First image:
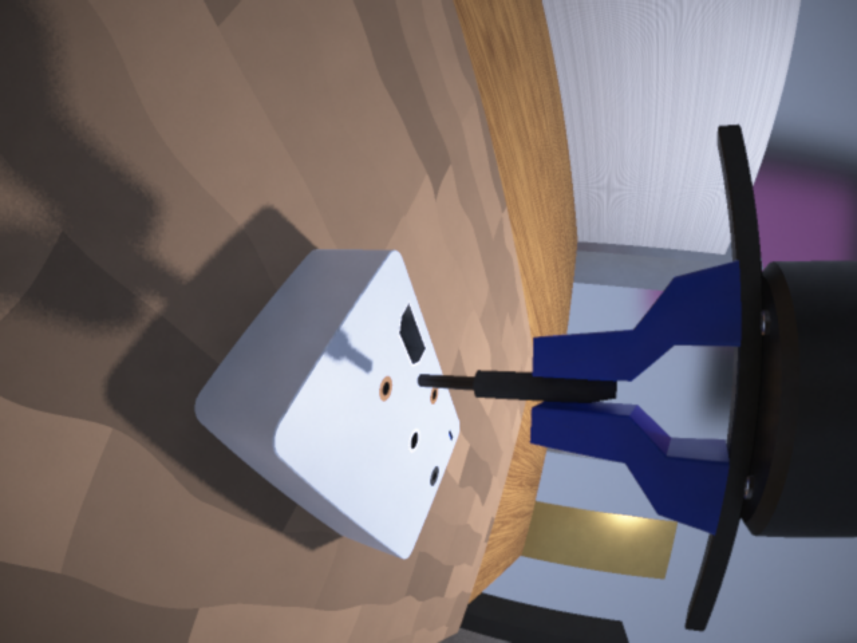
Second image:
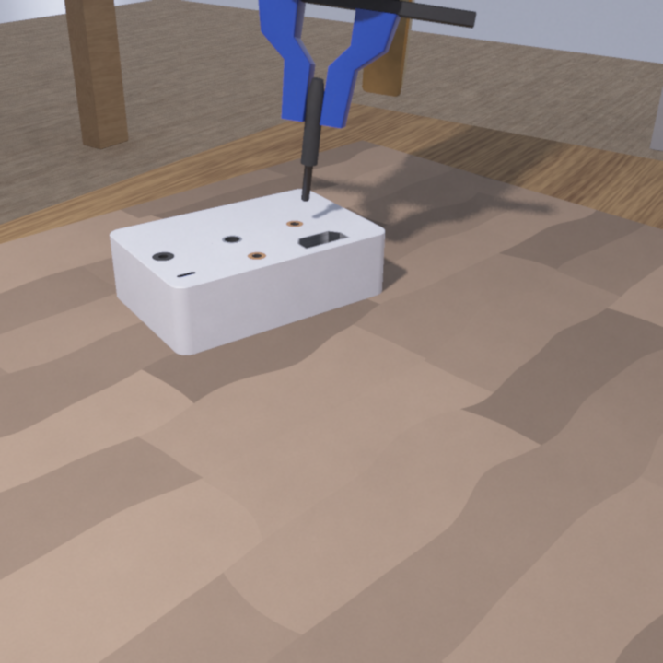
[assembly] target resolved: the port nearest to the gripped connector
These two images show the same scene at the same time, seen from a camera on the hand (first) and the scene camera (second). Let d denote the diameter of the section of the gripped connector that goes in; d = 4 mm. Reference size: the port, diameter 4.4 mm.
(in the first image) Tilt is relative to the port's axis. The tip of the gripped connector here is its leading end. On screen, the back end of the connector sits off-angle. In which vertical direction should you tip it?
Down
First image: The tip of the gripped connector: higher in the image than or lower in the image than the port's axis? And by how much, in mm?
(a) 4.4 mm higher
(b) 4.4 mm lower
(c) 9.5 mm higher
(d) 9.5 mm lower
a
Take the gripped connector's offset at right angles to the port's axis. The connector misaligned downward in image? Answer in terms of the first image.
No
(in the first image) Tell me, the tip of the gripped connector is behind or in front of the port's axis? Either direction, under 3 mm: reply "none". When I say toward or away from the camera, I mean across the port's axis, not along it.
none
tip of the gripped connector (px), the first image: (419, 380)
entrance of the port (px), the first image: (385, 388)
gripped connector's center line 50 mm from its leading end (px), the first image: (594, 388)
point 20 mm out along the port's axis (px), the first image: (445, 400)
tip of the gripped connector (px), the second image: (305, 200)
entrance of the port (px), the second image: (294, 223)
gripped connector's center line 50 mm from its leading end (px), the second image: (316, 92)
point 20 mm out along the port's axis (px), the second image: (294, 183)
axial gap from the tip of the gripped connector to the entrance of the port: 11.5 mm
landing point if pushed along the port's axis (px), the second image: (305, 223)
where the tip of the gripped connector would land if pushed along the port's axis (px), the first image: (385, 374)
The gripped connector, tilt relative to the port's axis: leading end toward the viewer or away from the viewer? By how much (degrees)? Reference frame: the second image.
away, 1.2°
